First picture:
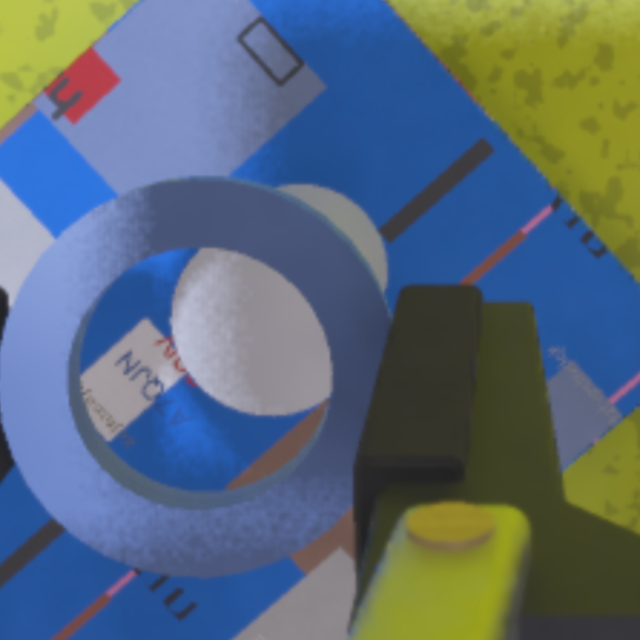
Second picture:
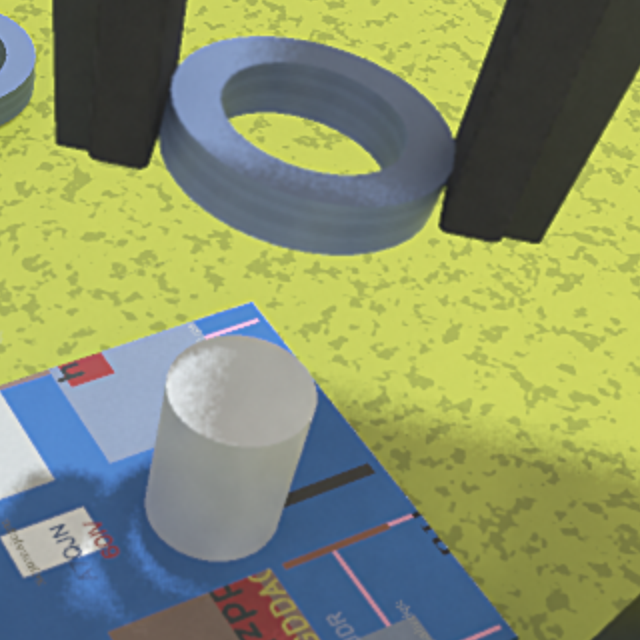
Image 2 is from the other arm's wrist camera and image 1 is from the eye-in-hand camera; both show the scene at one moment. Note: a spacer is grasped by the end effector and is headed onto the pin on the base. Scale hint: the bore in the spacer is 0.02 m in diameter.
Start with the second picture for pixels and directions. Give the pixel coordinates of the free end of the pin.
[241, 389]

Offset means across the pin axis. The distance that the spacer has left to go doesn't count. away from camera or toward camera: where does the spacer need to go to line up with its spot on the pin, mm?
toward camera, 3.6 mm

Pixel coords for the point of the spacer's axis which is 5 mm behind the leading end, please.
[311, 124]

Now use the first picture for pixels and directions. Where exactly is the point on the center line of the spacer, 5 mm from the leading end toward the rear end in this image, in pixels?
[201, 377]

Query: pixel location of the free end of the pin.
[268, 320]

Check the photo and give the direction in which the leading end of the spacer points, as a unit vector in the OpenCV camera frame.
[-0.07, -0.03, 1.00]

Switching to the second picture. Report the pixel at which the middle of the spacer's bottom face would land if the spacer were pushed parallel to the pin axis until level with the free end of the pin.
[245, 369]

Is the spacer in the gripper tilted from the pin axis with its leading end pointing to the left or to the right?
left

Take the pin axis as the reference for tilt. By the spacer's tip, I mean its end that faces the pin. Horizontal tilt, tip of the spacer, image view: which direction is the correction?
Right

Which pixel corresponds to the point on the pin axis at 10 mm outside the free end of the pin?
[256, 330]

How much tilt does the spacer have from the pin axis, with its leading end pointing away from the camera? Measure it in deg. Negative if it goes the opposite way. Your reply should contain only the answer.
-6

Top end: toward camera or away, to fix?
toward

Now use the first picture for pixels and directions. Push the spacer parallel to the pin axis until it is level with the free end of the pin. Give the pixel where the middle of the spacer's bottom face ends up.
[266, 284]

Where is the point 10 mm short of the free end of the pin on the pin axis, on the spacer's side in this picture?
[251, 346]

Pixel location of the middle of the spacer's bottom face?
[207, 366]

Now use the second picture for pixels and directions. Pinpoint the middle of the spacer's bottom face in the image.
[296, 167]

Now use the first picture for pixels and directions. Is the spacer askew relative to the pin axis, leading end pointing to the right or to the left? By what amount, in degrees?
5° left

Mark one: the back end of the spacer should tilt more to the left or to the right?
left

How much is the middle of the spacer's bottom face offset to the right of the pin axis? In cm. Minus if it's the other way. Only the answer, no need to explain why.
-0.02
